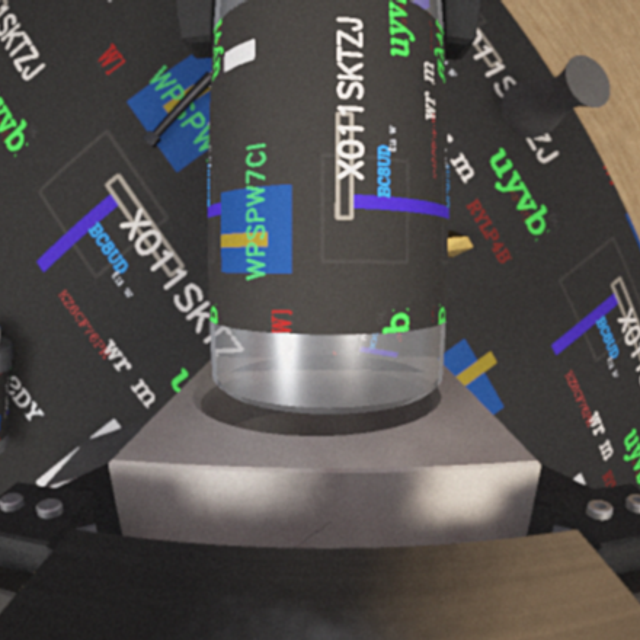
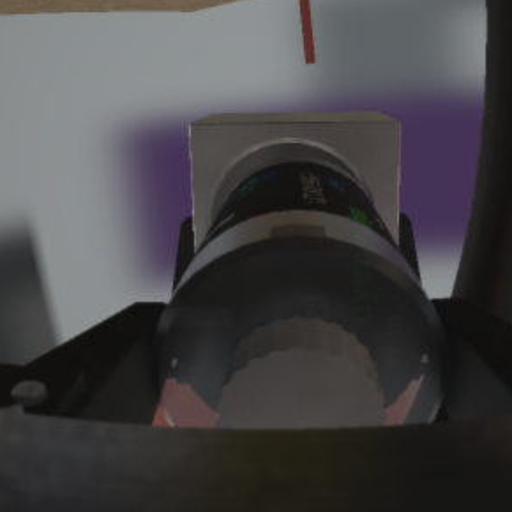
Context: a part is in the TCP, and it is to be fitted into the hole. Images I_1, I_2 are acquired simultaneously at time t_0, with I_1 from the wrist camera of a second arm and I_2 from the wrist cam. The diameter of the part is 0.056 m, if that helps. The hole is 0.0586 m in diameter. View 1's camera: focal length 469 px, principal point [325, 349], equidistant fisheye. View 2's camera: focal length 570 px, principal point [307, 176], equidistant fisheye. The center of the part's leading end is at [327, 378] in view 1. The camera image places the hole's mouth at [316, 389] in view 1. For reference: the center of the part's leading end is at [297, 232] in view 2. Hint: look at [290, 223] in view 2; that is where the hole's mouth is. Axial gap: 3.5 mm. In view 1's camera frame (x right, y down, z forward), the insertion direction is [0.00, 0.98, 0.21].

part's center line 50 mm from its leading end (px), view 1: [328, 171]
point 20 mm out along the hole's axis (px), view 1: [316, 310]
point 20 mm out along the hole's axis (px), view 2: [289, 239]
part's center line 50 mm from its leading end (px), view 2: [298, 281]
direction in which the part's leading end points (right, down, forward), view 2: [-0.02, -0.17, 0.99]
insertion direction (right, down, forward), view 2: [-0.02, -0.17, 0.99]
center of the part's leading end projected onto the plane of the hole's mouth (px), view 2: [297, 230]
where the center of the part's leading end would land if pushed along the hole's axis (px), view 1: [327, 391]

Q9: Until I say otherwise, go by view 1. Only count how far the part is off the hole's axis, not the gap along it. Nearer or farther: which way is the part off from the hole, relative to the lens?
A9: Nearer

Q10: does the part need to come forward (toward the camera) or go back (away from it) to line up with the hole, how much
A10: back, 2 mm
